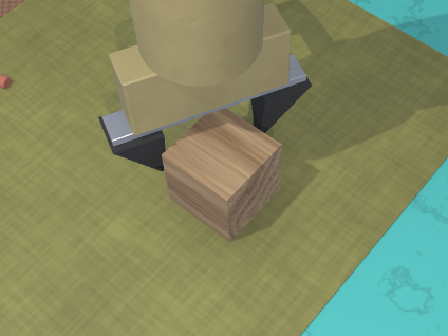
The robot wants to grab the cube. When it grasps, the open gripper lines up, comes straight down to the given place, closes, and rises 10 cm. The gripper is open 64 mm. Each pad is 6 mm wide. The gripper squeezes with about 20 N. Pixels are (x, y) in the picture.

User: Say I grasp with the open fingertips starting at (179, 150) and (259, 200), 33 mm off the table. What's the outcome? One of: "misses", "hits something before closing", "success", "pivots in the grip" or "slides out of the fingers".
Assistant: success
